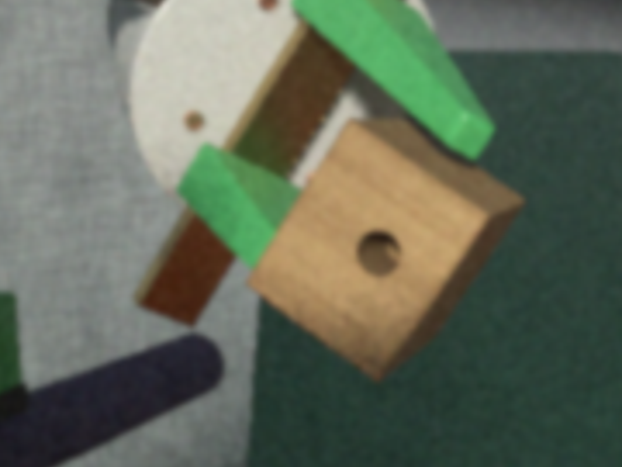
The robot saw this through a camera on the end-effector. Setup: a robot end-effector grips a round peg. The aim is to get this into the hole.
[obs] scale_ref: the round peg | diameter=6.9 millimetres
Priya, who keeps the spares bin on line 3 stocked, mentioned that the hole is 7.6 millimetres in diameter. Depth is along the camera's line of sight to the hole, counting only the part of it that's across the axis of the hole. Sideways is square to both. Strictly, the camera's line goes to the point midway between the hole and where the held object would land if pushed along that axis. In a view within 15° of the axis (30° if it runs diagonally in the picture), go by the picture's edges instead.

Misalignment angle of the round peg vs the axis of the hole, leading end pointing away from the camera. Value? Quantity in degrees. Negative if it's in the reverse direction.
1

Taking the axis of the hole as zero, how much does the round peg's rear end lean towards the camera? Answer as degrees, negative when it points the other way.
1

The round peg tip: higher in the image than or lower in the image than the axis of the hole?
lower

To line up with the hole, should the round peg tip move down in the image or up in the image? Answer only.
up

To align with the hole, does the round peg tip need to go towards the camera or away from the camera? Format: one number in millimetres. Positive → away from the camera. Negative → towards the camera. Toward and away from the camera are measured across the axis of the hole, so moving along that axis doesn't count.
-4.3

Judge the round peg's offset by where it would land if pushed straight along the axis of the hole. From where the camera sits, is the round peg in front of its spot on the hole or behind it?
behind

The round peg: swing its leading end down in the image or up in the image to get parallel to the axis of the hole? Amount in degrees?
0°
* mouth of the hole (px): (379, 253)
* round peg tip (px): (195, 363)
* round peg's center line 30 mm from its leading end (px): (53, 424)
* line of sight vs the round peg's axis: 27°
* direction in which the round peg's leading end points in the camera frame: [0.18, 0.01, 0.98]
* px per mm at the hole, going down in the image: 6.2
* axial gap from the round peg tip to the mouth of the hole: 65.4 mm
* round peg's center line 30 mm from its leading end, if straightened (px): (50, 428)
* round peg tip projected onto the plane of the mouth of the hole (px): (365, 286)
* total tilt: 1°
